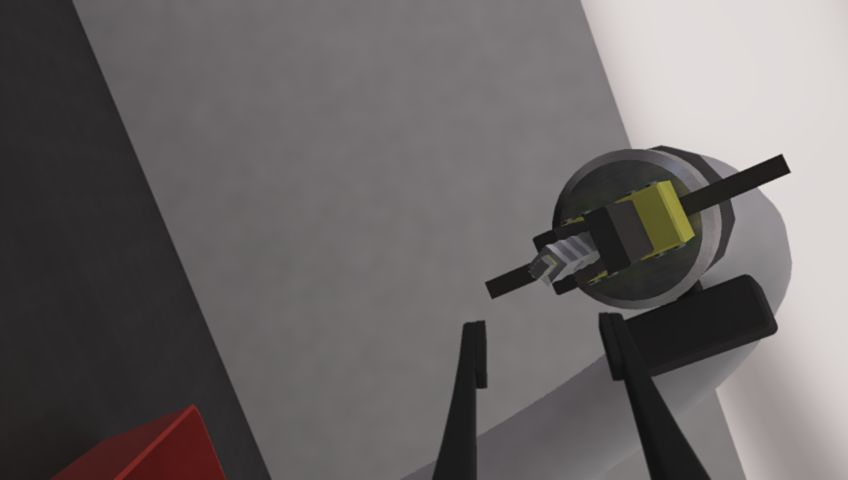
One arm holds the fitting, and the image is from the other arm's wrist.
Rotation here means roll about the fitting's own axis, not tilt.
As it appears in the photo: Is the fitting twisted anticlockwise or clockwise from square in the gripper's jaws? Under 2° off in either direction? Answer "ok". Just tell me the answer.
anticlockwise
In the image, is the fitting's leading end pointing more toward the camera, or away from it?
toward
